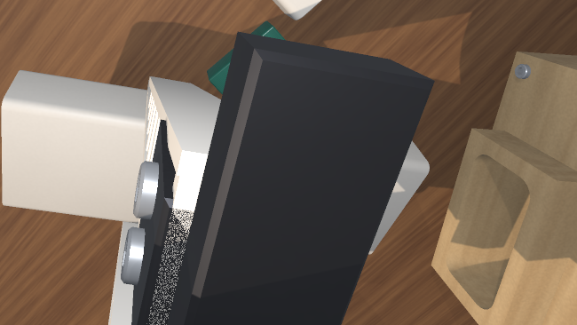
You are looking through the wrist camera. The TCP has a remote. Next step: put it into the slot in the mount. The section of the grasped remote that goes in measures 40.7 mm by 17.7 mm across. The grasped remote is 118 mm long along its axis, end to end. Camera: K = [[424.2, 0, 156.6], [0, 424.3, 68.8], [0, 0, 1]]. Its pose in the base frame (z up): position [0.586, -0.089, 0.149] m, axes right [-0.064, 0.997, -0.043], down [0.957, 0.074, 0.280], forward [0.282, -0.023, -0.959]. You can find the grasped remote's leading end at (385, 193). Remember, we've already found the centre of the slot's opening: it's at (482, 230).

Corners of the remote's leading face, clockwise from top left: (402, 127), (433, 167), (369, 257), (349, 213)
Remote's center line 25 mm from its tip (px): (310, 182)
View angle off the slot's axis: 54.2°
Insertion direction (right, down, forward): [1.00, 0.07, -0.02]
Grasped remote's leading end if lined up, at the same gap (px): (378, 221)
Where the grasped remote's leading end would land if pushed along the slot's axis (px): (492, 202)
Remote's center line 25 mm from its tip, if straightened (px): (306, 187)
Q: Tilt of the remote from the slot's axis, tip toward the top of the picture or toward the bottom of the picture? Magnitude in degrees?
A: Down, 3.2°
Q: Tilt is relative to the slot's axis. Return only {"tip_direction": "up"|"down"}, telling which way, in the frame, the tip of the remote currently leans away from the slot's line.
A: {"tip_direction": "down"}
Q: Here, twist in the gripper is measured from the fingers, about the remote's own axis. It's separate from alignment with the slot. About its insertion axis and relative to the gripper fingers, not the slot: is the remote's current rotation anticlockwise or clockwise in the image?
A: clockwise
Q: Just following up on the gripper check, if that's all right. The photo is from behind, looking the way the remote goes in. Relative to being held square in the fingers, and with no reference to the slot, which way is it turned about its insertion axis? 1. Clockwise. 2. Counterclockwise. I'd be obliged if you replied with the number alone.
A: 1
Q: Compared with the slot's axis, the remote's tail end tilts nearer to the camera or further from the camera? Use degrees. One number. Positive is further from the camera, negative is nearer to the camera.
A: -7.0
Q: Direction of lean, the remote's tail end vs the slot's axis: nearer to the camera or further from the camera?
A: Nearer
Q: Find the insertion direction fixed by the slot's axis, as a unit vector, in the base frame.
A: [0.00, 1.00, 0.00]
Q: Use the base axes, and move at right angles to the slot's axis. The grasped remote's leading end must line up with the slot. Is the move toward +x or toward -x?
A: +x
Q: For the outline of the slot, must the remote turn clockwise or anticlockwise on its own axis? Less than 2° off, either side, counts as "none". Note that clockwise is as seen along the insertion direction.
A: Anticlockwise
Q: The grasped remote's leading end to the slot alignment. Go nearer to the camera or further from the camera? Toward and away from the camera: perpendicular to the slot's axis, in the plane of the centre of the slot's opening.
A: Further
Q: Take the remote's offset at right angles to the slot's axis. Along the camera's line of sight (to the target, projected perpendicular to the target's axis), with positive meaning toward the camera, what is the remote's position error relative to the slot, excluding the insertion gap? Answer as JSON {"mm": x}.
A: {"mm": 6}
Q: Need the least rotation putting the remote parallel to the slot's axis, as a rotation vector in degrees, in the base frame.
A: [4, 0, 6]
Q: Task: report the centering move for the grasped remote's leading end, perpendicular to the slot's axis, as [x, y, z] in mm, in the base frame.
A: [10.5, 0.0, 0.0]
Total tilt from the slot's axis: 7.7°
